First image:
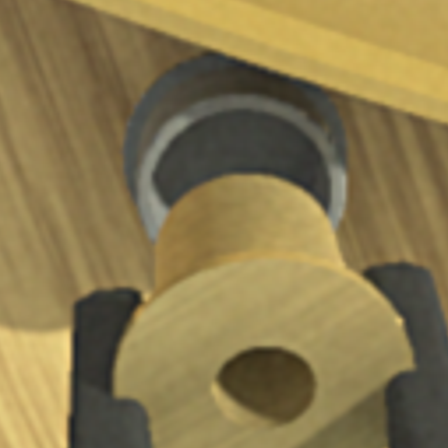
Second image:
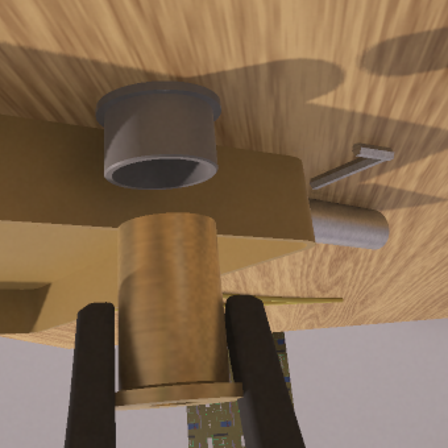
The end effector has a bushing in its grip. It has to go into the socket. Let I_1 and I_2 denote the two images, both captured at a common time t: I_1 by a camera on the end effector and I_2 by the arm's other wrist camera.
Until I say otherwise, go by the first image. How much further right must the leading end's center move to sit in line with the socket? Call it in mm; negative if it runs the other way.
0.6

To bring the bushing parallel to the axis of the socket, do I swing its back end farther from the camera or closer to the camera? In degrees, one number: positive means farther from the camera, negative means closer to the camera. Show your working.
Leading end at [245, 255]
20 mm back along its center line: [257, 338]
If it were straight, that would be at [257, 331]
The difference has a component of 7.3 px farther from the camera
At about 8.85 px/mm, that's 7.3 / 8.85 = 0.8 mm
Its back end leans asin(0.8 / 20) = 2° that way, so its leading end points closer to the camera
Answer: -2

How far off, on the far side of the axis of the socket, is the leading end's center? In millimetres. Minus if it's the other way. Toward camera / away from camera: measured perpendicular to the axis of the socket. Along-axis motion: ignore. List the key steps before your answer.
The first image: leading end at [245, 255], socket at [241, 193]
The second image: leading end at [166, 227], socket at [161, 174]
Let g be the gap along the axis, d the offset away from the first image's camera, and s the offset to the right in the first image
s ≈ -0.6 mm
In the first image it looks 7.1 mm out along the axis: 0.34 g + 0.94 d + 0.01 s = 7.1
In the second image it looks 10.3 mm out along the axis: 0.96 g - 0.28 d - 0.01 s = 10.3
Solving: g = 11.7 mm, d = 3.3 mm
Answer: 3.3
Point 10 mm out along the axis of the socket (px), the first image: [246, 222]
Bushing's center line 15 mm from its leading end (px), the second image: [170, 309]
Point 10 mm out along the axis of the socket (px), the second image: [163, 222]
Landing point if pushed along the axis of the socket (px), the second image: [164, 169]
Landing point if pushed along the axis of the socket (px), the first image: [240, 219]
